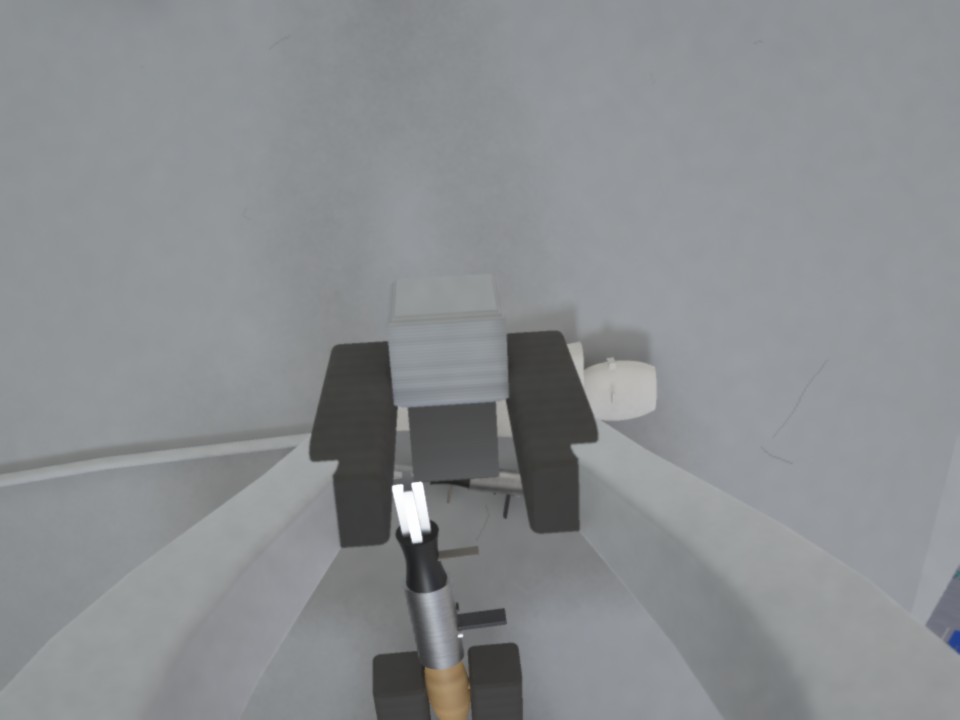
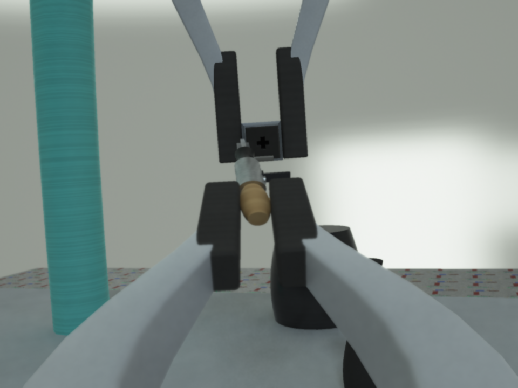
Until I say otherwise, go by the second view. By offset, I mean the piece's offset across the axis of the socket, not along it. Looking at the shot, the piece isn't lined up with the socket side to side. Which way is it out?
Left
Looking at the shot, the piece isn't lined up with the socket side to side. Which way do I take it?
Right
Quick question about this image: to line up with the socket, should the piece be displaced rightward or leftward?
It should be displaced rightward.
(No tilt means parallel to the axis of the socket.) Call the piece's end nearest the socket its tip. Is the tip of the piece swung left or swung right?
It's swung left.
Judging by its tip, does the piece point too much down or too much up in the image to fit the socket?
up
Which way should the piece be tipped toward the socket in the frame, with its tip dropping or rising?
dropping
